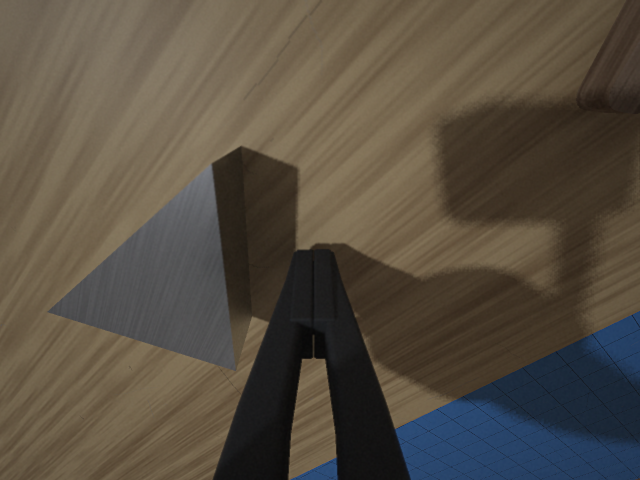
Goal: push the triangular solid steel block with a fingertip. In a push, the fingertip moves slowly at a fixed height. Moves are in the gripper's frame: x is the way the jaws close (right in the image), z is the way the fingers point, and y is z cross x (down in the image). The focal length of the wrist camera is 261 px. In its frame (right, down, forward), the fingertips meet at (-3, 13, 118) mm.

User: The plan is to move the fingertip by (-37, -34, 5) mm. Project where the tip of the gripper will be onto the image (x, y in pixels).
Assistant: (217, 195)

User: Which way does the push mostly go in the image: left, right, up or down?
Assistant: left

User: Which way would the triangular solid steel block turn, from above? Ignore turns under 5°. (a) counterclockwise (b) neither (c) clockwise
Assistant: a
